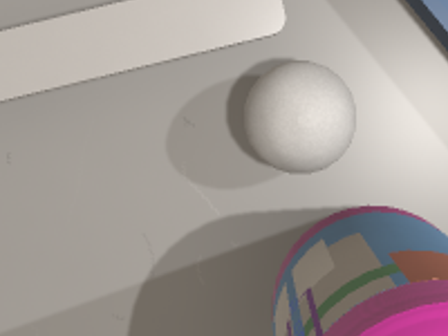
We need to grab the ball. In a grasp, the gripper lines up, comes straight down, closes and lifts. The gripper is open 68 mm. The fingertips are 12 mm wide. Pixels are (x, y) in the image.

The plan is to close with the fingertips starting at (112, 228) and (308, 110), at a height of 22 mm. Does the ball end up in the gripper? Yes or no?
No
